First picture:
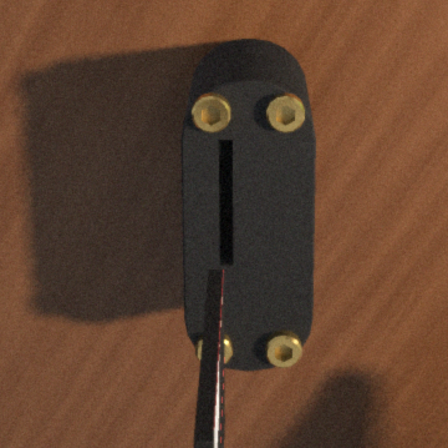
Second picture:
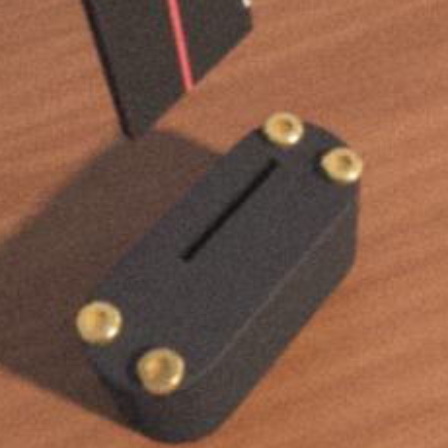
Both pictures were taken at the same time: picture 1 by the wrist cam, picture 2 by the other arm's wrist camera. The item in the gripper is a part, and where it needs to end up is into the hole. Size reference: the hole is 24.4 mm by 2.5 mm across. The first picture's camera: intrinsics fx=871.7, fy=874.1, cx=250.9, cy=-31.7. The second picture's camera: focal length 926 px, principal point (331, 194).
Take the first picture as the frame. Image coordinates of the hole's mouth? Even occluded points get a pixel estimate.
(226, 203)
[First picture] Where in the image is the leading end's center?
(216, 346)
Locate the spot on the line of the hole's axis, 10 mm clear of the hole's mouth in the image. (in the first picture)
(224, 231)
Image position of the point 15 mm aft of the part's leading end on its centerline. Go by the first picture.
(212, 424)
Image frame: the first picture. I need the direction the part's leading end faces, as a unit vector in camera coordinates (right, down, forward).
[0.00, -0.21, 0.98]
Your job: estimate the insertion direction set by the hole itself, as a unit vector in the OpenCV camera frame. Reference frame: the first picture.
[0.00, -0.21, 0.98]
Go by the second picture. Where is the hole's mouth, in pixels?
(230, 207)
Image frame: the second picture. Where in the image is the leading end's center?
(190, 81)
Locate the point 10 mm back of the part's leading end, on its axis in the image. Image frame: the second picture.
(180, 30)
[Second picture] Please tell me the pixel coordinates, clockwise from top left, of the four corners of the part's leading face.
(123, 135), (241, 24), (253, 31), (135, 143)
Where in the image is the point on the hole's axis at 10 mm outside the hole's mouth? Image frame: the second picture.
(224, 174)
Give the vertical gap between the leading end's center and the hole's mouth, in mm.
36 mm
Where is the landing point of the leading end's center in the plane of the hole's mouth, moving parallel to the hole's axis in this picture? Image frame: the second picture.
(217, 219)
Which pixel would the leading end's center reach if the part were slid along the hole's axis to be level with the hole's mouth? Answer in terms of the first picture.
(224, 219)
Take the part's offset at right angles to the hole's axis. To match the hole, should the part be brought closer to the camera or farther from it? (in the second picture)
Farther
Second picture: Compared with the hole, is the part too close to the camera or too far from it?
Too close
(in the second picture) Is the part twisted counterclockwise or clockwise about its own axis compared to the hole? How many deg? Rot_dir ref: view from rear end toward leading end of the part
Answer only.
0.0°
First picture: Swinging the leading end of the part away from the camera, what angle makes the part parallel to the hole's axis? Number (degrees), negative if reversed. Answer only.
0.0
